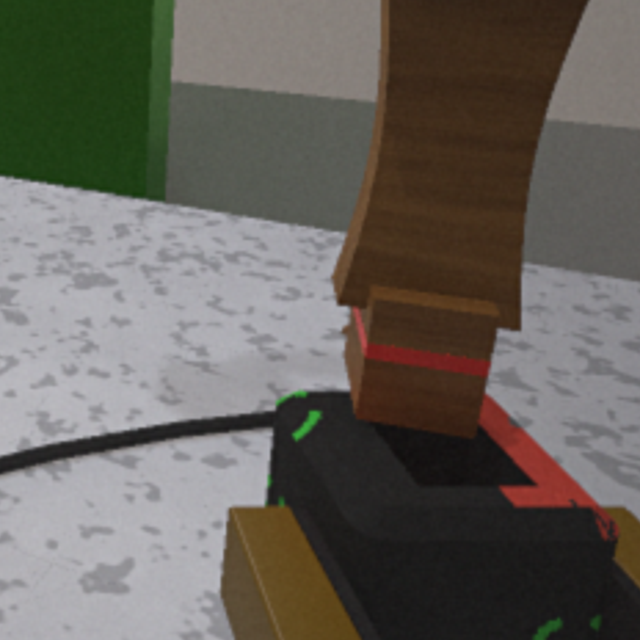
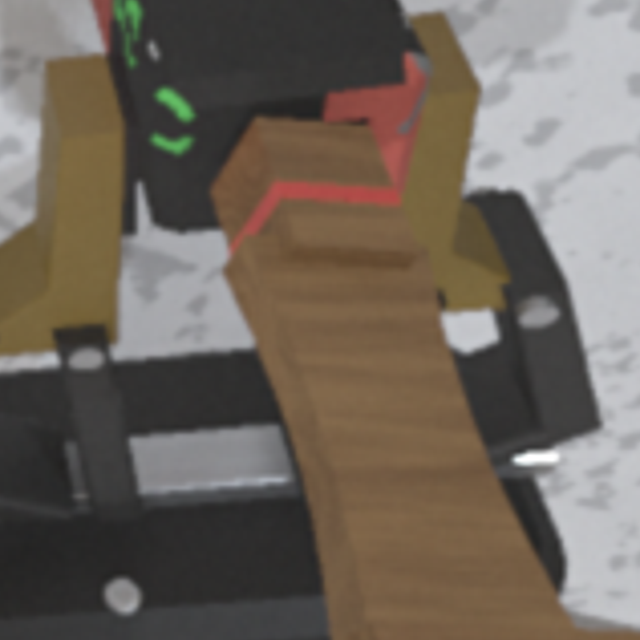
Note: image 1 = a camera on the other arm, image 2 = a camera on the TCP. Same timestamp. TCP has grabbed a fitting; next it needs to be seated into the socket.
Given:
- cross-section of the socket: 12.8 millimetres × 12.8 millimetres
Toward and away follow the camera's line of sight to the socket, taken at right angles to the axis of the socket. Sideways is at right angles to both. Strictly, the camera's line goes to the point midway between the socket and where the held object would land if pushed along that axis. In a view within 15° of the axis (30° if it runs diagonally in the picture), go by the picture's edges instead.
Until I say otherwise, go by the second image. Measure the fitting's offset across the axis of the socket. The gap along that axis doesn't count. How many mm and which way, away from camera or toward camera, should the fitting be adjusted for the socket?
6 mm away from the camera.

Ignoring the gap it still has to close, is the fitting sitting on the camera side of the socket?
Yes

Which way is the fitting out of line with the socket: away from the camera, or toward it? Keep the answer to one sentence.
It is out of line toward the camera.

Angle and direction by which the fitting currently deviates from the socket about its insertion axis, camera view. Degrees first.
17° clockwise

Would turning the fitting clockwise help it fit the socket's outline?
No.

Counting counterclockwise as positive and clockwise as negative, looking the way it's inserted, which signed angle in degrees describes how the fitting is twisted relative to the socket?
-17°

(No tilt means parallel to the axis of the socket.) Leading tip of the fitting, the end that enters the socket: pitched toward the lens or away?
Toward the lens

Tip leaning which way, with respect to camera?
Toward the camera.

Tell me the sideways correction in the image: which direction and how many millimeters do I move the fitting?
Right, 1 mm

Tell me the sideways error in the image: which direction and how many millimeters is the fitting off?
Left, 1 mm

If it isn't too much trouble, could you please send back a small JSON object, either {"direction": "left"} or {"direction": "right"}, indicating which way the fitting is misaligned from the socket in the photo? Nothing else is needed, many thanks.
{"direction": "left"}
